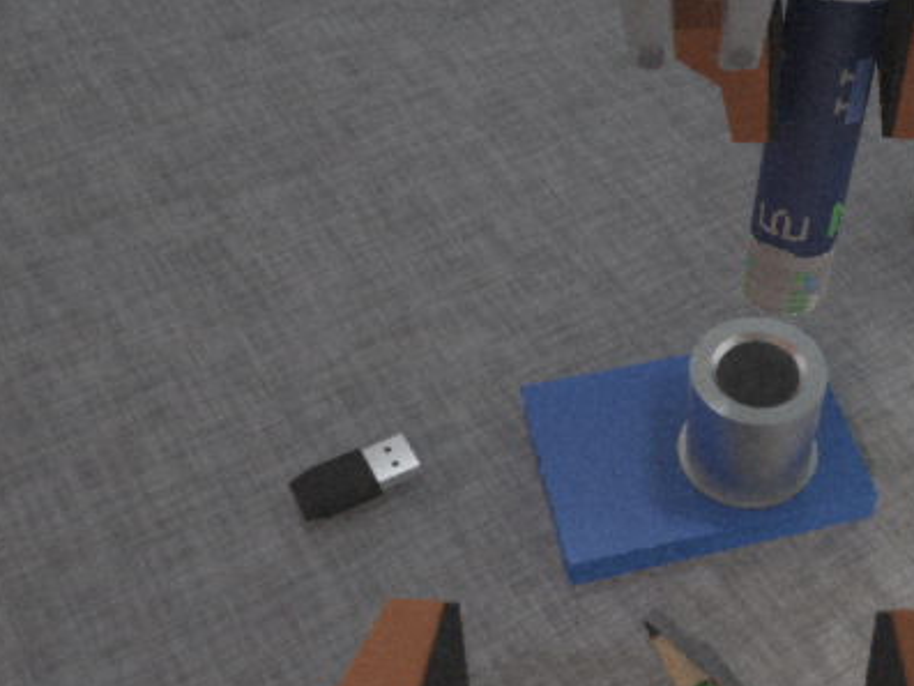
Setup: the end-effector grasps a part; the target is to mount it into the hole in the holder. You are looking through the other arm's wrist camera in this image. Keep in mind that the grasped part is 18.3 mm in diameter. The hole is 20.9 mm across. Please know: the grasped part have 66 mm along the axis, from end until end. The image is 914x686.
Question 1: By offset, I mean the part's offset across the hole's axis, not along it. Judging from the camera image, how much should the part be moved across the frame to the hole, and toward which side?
2.8 mm toward the left

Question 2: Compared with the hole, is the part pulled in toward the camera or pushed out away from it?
Pulled in

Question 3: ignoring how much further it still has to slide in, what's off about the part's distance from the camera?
it's too close

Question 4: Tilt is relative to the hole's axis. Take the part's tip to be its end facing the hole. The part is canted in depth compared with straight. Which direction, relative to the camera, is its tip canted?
Toward the camera

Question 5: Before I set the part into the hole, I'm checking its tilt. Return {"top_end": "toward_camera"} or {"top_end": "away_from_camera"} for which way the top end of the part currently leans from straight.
{"top_end": "away_from_camera"}

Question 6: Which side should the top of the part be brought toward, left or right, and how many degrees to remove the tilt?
Left, 2°

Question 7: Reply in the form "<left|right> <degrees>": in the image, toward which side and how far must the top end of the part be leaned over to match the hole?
left 2

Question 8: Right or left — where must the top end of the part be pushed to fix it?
It must be pushed to the left.
